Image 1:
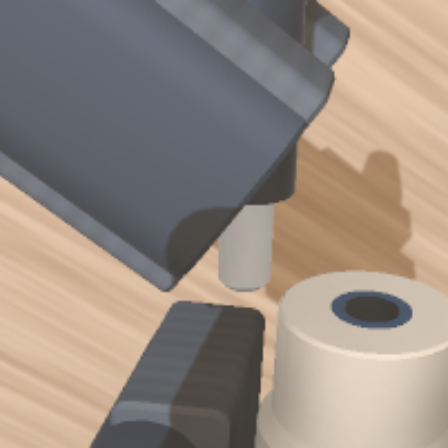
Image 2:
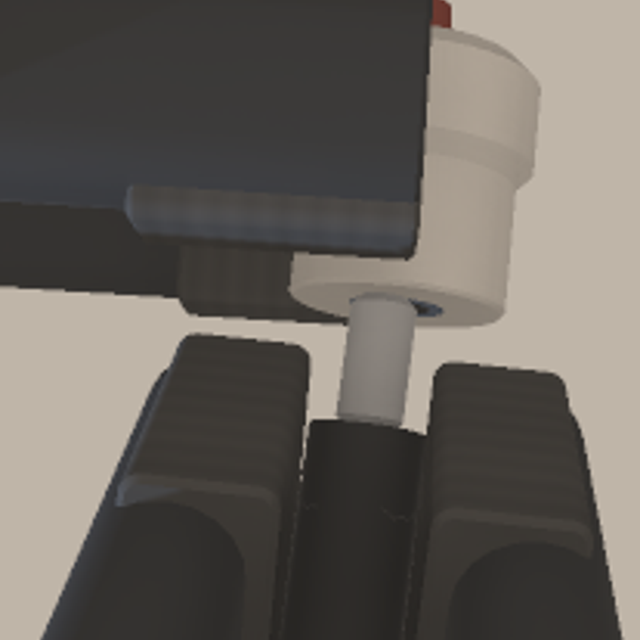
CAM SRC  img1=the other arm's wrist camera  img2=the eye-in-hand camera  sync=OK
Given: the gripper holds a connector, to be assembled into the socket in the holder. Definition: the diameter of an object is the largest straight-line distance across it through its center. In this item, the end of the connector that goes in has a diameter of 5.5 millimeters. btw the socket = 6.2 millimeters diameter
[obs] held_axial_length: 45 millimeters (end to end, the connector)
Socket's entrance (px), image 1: (372, 309)
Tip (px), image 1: (244, 284)
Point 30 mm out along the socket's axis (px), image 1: (401, 33)
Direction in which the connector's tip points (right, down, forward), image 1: [-0.09, 0.92, 0.39]
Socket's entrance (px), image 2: (396, 306)
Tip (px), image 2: (385, 297)
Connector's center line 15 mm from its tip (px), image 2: (361, 479)
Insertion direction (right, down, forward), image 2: [0.10, -0.97, 0.24]
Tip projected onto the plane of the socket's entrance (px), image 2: (387, 274)
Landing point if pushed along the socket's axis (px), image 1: (243, 300)

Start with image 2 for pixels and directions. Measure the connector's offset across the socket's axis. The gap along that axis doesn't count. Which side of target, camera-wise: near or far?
Near.
